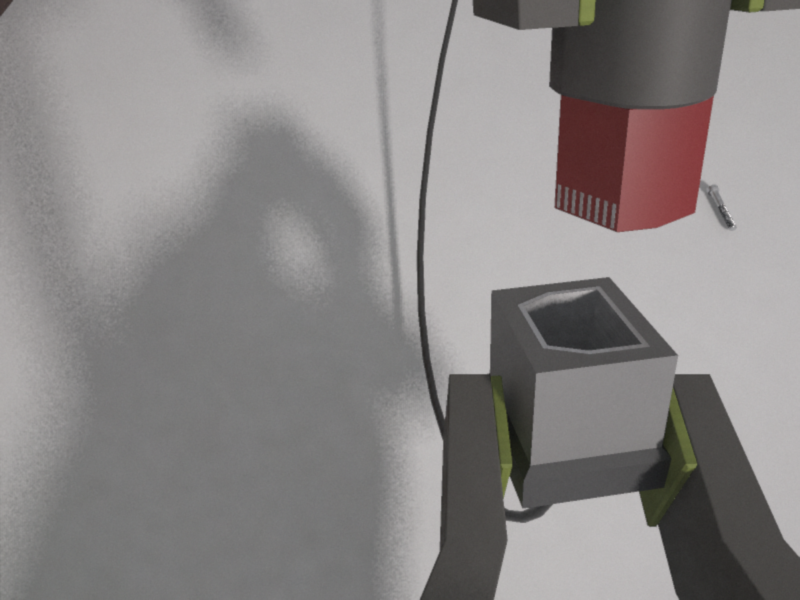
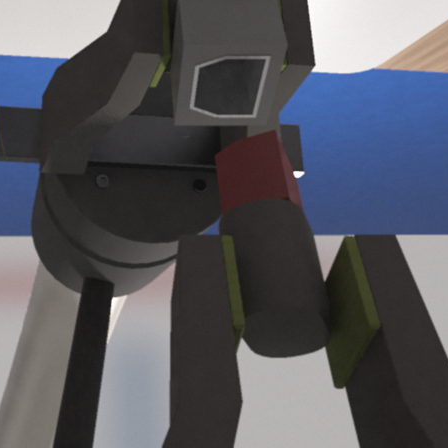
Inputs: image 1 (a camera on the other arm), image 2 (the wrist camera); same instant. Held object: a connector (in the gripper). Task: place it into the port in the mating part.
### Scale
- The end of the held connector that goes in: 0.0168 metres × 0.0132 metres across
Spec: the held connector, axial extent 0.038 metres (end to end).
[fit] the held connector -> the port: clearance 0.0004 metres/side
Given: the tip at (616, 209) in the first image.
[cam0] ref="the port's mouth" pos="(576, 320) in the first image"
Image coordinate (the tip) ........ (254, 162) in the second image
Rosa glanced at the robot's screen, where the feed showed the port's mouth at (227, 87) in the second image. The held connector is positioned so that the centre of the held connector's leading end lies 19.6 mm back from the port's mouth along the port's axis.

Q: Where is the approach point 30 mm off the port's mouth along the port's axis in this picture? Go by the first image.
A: (593, 138)
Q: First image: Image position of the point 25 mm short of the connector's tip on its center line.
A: (634, 26)
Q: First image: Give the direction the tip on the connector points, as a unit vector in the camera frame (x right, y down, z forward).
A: [0.05, 0.88, 0.48]
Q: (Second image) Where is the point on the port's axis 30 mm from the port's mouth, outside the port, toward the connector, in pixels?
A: (244, 197)
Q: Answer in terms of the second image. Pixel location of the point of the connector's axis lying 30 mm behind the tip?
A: (277, 292)
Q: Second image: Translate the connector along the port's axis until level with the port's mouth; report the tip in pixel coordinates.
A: (242, 94)
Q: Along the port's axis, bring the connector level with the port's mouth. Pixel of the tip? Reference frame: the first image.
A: (603, 323)
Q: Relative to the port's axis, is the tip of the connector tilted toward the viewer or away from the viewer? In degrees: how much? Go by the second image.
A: Away, 1°
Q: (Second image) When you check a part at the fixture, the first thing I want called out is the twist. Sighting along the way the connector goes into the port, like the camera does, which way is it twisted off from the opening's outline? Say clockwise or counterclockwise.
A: counterclockwise
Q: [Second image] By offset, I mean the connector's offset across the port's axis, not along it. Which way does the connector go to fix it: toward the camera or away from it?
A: Toward the camera, 2.8 mm.
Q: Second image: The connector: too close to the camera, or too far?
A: Too far
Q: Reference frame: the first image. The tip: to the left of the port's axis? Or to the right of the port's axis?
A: Right
